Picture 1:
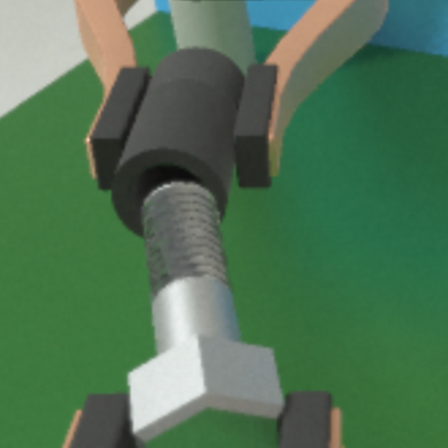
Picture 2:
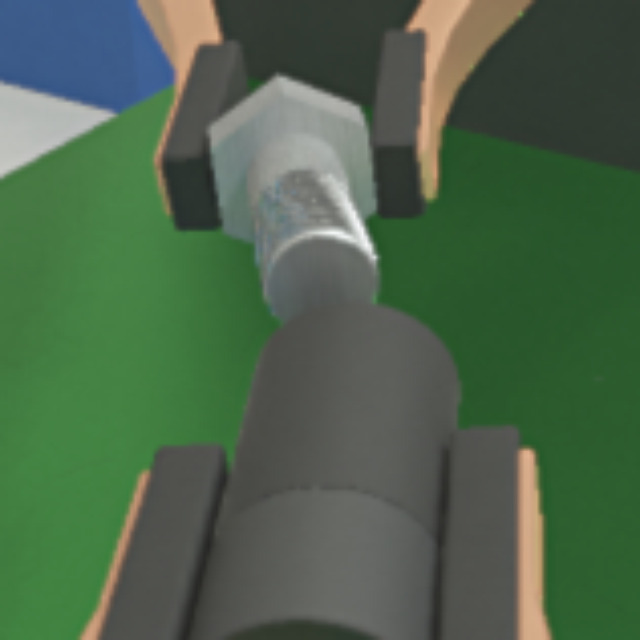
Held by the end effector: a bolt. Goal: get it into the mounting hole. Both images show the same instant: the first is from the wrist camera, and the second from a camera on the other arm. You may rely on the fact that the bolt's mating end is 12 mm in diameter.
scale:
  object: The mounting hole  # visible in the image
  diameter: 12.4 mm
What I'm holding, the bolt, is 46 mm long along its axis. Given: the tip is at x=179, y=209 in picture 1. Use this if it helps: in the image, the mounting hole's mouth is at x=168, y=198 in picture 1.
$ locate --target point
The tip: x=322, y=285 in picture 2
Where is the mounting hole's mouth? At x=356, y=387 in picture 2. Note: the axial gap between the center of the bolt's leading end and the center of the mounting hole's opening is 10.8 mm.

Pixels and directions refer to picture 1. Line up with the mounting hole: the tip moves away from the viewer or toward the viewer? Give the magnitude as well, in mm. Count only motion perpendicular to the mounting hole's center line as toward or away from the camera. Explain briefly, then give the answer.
Picture 1: tip at x=179, y=209, mounting hole at x=168, y=198
Picture 2: tip at x=322, y=285, mounting hole at x=356, y=387
Let g be the gap along the axis, d the offset away from picture 1's camera, and s the offset to the right in picture 1
s ≈ 2.0 mm
In picture 1 it looks 1.1 mm out along the axis: 0.56 g + 0.83 d - 0.01 s = 1.1
In picture 2 it looks 9.5 mm out along the axis: 0.6 g - 0.67 d - 0.44 s = 9.5
Solving: g = 10.7 mm, d = -5.9 mm
Final answer: Away, 5.9 mm
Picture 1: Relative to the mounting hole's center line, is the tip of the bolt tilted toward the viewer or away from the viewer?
Toward
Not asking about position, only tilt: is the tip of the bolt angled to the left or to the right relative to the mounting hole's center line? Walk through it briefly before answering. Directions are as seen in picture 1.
Tip at x=179, y=209
30 mm back along its center line: x=200, y=355
If it were straight, that would be at x=146, y=331
The difference has a component of 59.6 px to the right
At about 7.44 px/mm, that's 59.6 / 7.44 = 8.0 mm
Its back end leans asin(8.0 / 30) = 15° that way, so its tip points to the left
Final answer: Left
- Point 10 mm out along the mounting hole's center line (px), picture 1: x=159, y=232
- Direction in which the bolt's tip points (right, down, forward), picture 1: [-0.20, -0.66, 0.72]
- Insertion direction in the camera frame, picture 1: [0.03, -0.54, 0.84]
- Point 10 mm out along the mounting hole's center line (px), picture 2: x=365, y=327
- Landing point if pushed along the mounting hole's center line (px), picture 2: x=309, y=348
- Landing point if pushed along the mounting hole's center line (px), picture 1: x=188, y=173
